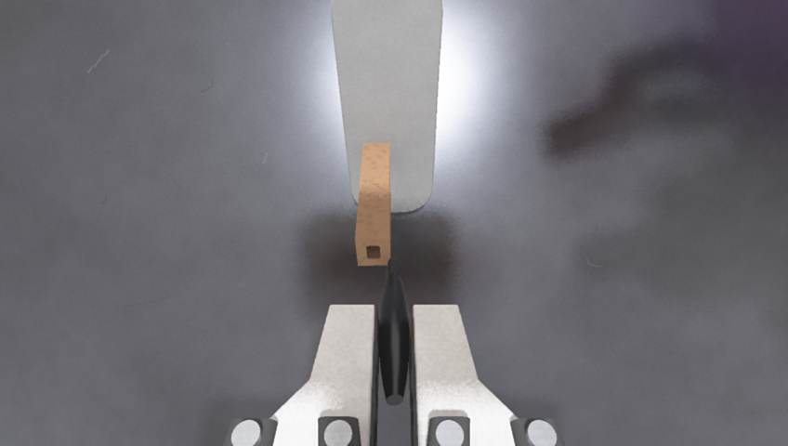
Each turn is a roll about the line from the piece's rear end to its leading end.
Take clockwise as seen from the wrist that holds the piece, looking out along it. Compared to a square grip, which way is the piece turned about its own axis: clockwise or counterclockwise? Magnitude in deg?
9.1° clockwise
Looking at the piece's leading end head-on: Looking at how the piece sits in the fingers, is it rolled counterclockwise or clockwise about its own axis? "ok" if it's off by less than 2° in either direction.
counterclockwise
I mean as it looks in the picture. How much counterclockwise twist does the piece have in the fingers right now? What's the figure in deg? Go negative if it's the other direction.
-9.1
